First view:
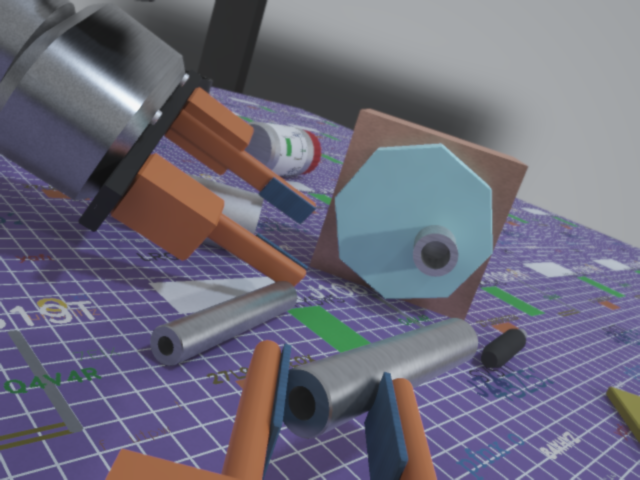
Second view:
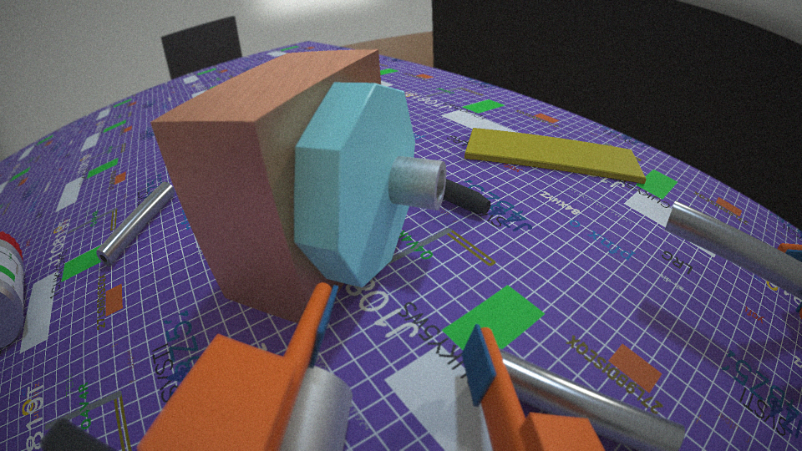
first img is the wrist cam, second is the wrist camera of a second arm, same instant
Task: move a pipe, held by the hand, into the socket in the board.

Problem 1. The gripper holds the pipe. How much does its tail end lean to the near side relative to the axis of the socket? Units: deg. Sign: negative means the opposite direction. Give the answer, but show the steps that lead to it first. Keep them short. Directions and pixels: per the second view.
If it were straight, the pipe would be seen about 114° from end-on
It's seen about 89° from end-on
Its tail end leans 114 - 89 = 25° to the near side, so its tip points to the far side
Answer: 25
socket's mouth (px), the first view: [435, 255]
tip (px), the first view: [456, 340]
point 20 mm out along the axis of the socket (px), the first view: [436, 269]
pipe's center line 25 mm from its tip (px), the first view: [411, 358]
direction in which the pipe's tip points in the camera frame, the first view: [0.57, 0.00, 0.82]
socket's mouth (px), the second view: [440, 185]
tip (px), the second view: [670, 215]
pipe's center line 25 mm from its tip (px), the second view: [729, 243]
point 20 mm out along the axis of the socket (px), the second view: [496, 194]
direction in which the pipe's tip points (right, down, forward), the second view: [-0.68, -0.38, 0.62]
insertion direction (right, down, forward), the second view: [-0.94, -0.16, 0.29]
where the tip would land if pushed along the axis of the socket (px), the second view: [443, 177]
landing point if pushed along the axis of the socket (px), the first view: [445, 254]
